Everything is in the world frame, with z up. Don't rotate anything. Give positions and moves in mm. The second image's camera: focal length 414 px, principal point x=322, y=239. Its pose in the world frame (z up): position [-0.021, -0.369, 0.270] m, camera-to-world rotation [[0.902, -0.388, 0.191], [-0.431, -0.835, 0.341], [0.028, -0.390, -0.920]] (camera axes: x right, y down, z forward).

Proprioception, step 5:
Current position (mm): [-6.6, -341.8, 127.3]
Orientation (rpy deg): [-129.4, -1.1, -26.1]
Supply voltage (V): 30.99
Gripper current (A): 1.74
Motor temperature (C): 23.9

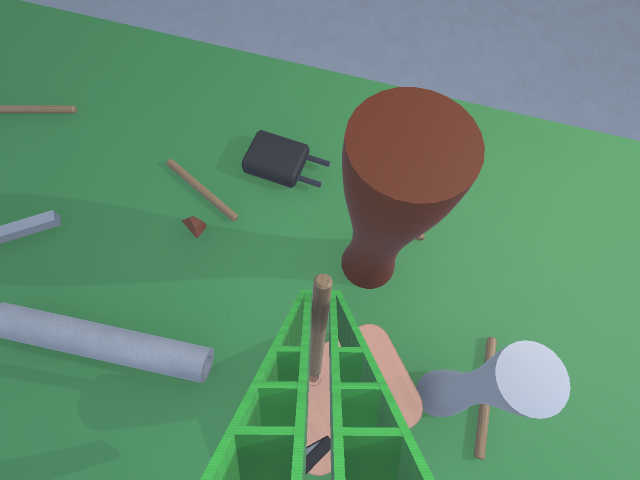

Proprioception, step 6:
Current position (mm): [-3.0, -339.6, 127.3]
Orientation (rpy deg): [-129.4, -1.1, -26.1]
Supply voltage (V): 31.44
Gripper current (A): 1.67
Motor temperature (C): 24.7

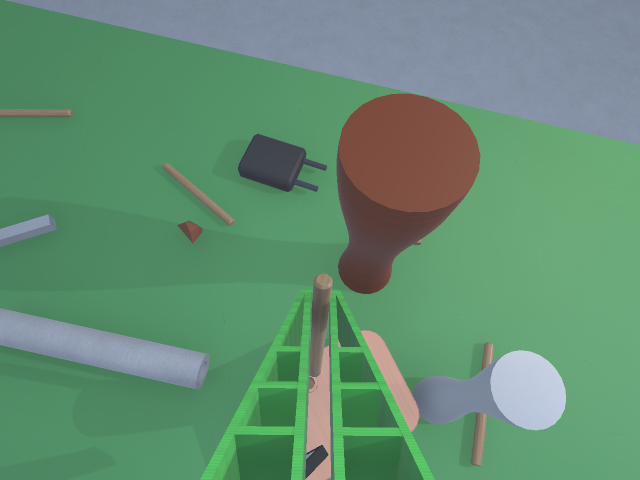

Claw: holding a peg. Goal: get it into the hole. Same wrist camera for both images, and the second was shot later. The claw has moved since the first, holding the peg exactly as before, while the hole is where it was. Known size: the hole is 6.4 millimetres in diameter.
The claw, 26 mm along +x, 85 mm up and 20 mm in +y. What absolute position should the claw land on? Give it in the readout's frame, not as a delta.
[23.0, -319.6, 212.3]
